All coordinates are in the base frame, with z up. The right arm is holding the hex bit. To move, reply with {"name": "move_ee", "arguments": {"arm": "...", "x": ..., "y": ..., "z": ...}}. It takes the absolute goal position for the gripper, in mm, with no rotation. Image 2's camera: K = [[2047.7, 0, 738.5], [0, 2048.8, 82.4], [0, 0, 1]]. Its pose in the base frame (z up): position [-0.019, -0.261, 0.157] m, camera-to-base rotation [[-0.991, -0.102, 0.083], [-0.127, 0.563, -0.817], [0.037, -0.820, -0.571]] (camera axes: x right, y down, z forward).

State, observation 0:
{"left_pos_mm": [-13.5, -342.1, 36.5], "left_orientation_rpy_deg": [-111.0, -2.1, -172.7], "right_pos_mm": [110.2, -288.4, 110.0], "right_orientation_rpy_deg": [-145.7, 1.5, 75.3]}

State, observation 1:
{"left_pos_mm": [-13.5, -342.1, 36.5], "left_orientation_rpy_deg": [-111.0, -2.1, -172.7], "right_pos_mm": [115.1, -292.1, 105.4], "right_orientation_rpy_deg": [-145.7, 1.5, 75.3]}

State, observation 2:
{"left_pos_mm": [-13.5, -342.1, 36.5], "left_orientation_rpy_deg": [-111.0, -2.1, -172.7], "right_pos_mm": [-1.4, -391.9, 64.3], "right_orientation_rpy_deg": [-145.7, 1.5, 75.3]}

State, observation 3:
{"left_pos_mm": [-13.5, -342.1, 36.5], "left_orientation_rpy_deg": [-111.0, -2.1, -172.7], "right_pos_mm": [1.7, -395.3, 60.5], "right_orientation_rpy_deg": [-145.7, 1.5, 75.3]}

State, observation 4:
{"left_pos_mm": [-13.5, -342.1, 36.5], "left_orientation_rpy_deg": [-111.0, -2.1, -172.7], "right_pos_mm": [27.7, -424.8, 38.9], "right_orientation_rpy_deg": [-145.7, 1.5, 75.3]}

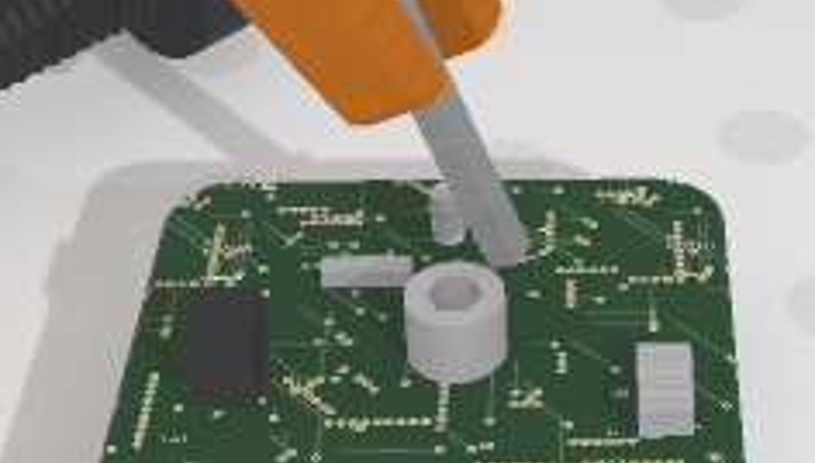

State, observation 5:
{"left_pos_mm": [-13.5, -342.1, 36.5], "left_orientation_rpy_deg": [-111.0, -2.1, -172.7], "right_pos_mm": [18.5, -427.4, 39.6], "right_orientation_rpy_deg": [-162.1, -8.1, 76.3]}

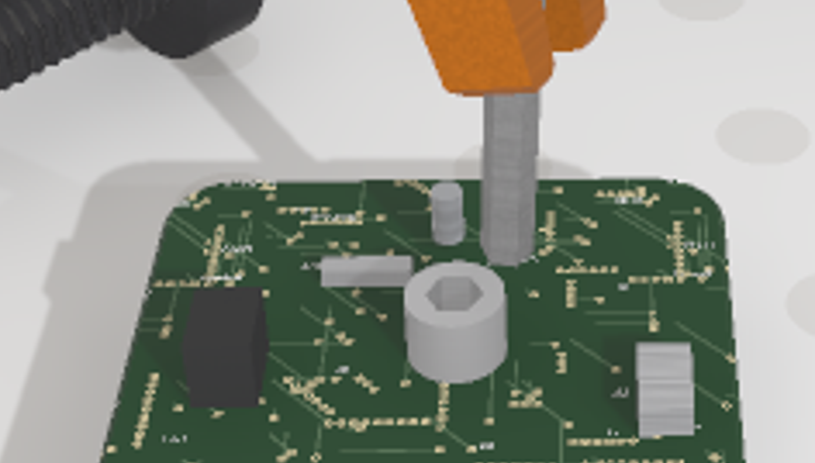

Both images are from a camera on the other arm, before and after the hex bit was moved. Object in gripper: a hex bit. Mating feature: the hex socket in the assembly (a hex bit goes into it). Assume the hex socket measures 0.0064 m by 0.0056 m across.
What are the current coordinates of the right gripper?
[18.5, -427.4, 39.6]
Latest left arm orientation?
[-111.0, -2.1, -172.7]
